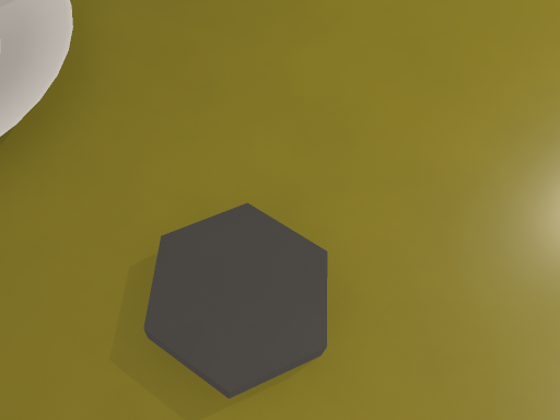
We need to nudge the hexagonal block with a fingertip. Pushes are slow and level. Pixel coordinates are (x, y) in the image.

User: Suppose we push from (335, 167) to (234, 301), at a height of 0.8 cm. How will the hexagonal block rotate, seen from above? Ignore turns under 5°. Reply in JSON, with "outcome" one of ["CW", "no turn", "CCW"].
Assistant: {"outcome": "no turn"}
